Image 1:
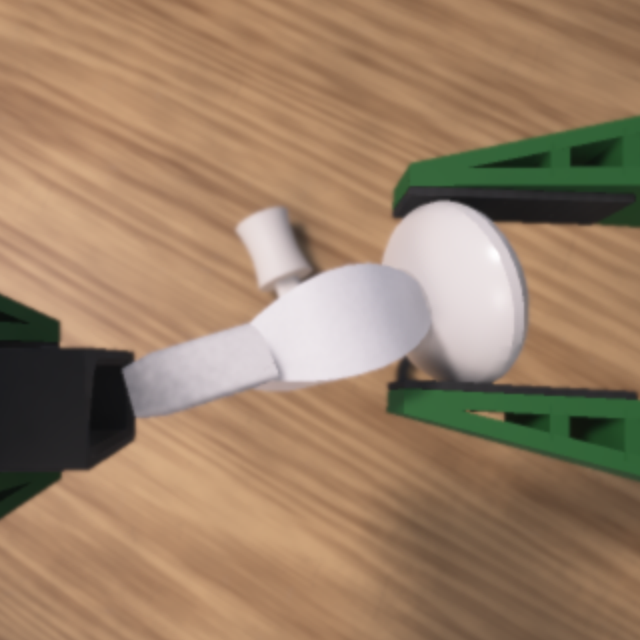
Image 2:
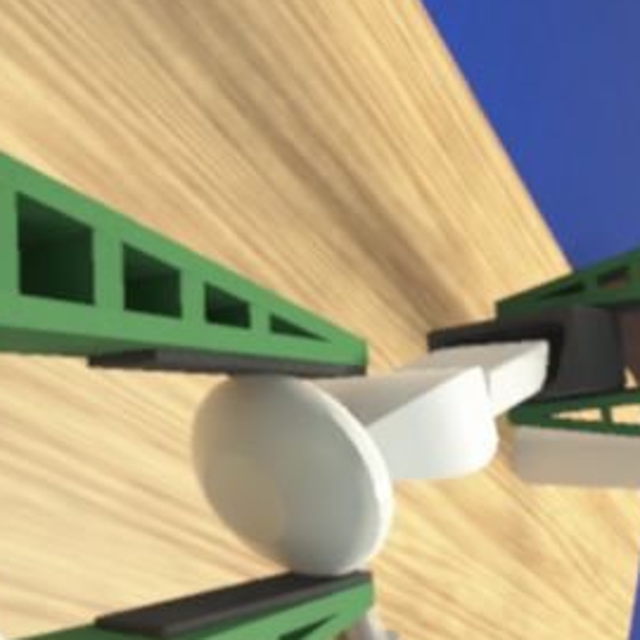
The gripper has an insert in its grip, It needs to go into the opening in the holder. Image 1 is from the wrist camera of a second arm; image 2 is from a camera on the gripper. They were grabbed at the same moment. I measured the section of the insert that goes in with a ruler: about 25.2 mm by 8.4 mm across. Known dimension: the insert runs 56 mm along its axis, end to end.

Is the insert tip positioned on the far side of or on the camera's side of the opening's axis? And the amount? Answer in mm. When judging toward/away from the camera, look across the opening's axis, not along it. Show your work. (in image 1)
Image 1: tip at x=132, y=395, opening at x=114, y=401
Image 2: tip at x=504, y=362, opening at x=499, y=359
Let g be the gap along the axis, d the offset away from image 1's camera, and s the offset downward in image 1
s ≈ -0.9 mm
In image 1 it looks 2.6 mm out along the axis: 0.98 g + 0.22 d = 2.6
In image 2 it looks -0.9 mm out along the axis: 0.52 g + 0.85 d + 0.08 s = -0.9
Solving: g = 3.3 mm, d = -3.0 mm
=> 3.0 mm to the camera's side
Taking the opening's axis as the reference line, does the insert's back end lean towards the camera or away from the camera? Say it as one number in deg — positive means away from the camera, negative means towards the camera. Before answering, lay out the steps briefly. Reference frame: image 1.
If it were straight, the insert would be seen about 79° from end-on
It's seen about 88° from end-on
Its back end leans 88 - 79 = 9° away from the camera, so its tip points towards the camera
=> +9
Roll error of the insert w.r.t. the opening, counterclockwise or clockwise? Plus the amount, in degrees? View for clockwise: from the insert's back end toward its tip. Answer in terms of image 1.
4° clockwise
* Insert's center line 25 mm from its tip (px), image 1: x=293, y=345
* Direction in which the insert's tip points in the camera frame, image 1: [-0.95, 0.29, -0.11]
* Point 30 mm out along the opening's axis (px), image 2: x=398, y=358
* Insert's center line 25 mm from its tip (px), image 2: x=411, y=410
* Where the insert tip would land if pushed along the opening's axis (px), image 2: x=513, y=362
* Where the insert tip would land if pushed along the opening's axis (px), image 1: x=110, y=395
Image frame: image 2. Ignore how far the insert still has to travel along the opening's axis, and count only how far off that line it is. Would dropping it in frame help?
No
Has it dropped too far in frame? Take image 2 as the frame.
Yes
